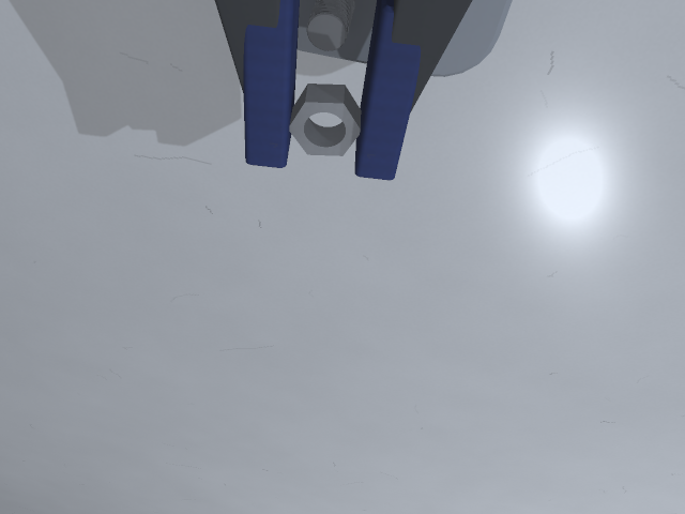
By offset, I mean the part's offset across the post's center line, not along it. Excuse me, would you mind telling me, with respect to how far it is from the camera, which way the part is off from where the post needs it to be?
Too far from the camera
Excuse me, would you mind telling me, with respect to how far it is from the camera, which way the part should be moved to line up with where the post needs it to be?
Nearer the camera
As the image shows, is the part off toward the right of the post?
Yes
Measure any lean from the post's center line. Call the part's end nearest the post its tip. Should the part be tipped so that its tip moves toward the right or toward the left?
Its tip should move toward the right.
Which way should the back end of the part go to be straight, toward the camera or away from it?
Away from the camera, by 2°.
